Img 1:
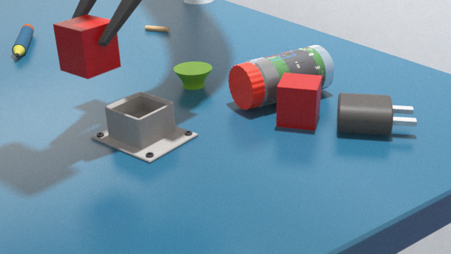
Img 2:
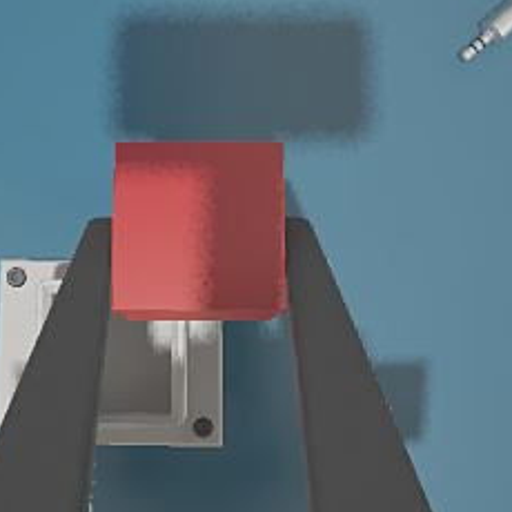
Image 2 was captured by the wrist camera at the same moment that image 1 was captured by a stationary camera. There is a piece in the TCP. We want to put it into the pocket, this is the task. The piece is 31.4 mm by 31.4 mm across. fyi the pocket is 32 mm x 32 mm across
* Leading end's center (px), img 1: [90, 68]
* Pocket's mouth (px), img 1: [139, 104]
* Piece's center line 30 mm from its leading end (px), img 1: [85, 29]
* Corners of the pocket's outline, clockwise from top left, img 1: [109, 106], [139, 93], [168, 102], [138, 117]
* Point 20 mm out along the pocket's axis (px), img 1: [136, 80]
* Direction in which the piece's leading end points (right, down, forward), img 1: [0.02, 0.89, 0.45]
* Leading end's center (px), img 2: [199, 250]
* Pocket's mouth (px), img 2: [108, 354]
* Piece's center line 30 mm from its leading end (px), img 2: [198, 228]
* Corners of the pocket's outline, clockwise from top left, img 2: [49, 292], [171, 294], [170, 416], [47, 413]
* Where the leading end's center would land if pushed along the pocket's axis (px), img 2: [199, 266]
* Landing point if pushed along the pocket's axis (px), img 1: [96, 107]
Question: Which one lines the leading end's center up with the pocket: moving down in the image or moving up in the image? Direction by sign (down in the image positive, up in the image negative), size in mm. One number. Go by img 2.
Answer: 23
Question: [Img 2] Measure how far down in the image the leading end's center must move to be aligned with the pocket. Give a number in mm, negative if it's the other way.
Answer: 23
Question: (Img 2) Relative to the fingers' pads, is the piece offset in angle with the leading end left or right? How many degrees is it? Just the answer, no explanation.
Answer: 0 degrees
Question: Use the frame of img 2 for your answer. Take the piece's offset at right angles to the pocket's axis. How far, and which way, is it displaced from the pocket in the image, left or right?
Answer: 23 mm right
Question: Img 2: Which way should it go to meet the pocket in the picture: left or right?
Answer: Left
